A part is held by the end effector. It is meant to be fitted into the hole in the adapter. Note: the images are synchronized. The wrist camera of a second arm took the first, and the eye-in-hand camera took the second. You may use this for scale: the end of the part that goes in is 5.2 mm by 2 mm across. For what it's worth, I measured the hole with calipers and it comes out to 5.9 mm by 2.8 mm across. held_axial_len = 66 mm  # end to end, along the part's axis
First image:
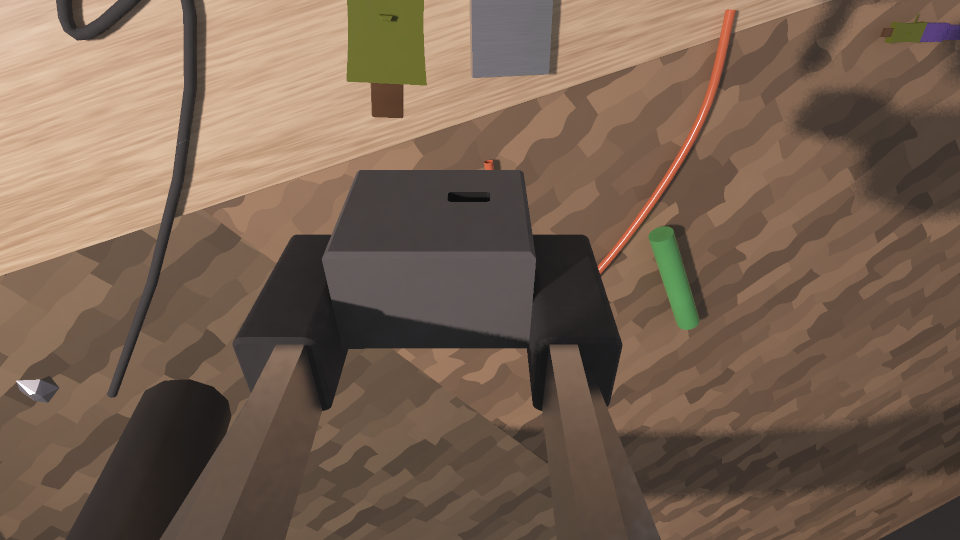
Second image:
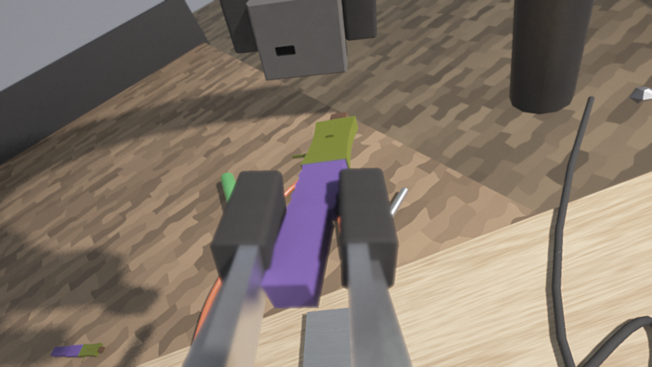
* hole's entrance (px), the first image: (468, 196)
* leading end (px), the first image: (387, 115)
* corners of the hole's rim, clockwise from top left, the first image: (448, 191), (489, 191), (490, 201), (447, 201)
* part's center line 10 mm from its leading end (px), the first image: (386, 53)
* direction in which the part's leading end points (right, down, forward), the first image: [-0.10, 0.77, 0.64]
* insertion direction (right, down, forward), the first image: [0.00, 0.79, 0.61]
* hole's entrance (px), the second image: (285, 50)
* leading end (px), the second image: (339, 115)
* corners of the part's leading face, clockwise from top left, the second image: (331, 114), (346, 111), (348, 117), (332, 119)
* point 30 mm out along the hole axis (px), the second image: (265, 98)
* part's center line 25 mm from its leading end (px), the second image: (327, 160)
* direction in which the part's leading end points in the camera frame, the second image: [0.16, -0.63, 0.76]
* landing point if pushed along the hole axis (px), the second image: (339, 110)
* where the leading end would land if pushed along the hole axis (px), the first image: (389, 135)
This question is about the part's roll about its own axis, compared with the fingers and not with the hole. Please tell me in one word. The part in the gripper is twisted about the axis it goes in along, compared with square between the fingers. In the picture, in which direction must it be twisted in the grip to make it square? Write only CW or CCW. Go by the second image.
CW
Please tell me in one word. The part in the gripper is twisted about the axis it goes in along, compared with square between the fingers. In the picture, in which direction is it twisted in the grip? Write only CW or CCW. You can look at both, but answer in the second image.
CCW
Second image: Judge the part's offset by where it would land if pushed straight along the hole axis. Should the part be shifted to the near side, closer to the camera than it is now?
Yes
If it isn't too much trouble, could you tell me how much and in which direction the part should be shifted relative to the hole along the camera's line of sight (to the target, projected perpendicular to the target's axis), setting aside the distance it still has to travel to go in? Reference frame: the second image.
15.1 mm toward the camera
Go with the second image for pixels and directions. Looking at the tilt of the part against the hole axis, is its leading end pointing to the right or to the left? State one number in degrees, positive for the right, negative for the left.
+6
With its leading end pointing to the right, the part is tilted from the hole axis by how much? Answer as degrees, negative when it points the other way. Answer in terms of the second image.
+6
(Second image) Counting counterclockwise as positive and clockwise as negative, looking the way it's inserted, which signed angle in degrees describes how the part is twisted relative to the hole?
8°
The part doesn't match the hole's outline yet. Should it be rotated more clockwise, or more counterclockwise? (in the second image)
It should be rotated more clockwise.
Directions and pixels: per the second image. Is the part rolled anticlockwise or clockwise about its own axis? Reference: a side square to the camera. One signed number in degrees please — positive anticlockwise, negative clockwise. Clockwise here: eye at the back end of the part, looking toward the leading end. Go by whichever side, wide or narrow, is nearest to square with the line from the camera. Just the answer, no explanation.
+28
